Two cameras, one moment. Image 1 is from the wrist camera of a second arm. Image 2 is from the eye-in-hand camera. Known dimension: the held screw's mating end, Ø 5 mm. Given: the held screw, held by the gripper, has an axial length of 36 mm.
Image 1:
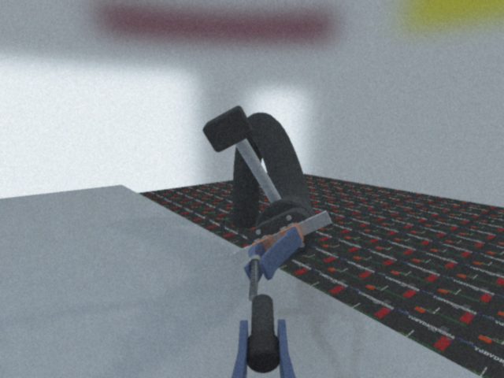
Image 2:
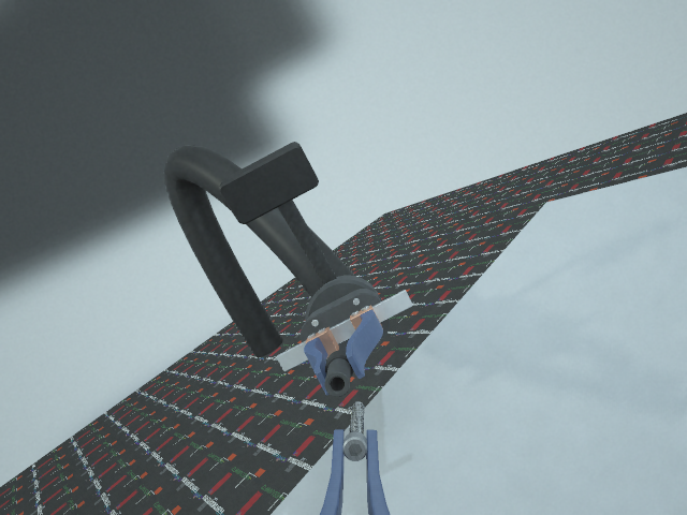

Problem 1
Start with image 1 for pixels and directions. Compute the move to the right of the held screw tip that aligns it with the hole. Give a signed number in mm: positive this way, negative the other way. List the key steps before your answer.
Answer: Tip at [252, 299], hole at [262, 301]
Gap along the axis ≈ 11.4 mm
Pushed straight in, it lands at [252, 314]
Its miss has a component of 9.9 px to the left
Scale that way ≈ 1.93 px/mm
Offset = 9.9 / 1.93 = 5.1 mm
So: 5.1
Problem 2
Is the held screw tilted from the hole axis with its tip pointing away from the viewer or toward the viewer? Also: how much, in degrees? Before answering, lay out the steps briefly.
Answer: Tip at [252, 299]
30 mm back along its center line: [255, 264]
If it were straight, that would be at [253, 265]
The difference has a component of 0.6 px toward the viewer
At about 1.26 px/mm, that's 0.6 / 1.26 = 0.5 mm
Its tail end leans asin(0.5 / 30) = 1° that way, so its tip points away from the viewer
So: Away, 1 deg
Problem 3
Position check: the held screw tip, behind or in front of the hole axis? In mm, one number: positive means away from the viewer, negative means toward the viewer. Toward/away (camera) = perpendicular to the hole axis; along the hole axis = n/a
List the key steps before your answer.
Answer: Image 1: tip at [252, 299], hole at [262, 301]
Image 2: tip at [358, 407], hole at [337, 384]
Let g be the gap along the axis, d the offset away from image 1's camera, and s the offset to the right in image 1
s ≈ -5.1 mm
In image 1 it looks 1.5 mm out along the axis: 0.69 g - 0.72 d - 0.02 s = 1.5
In image 2 it looks 7.6 mm out along the axis: 0.3 g + 0.77 d + 0.56 s = 7.6
Solving: g = 11.5 mm, d = 9.1 mm
So: 9.1
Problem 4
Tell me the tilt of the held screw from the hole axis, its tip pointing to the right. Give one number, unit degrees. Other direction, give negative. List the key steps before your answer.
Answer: Tip at [252, 299]
30 mm back along its center line: [255, 264]
If it were straight, that would be at [253, 265]
The difference has a component of 1.5 px to the right
At about 1.55 px/mm, that's 1.5 / 1.55 = 1.0 mm
Its tail end leans asin(1.0 / 30) = 2° that way, so its tip points to the left
So: -2
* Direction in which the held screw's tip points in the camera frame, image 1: [-0.02, 0.43, -0.90]
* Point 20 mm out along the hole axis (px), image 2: [335, 401]
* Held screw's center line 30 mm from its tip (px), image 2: [355, 441]
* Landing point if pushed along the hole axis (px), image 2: [358, 397]
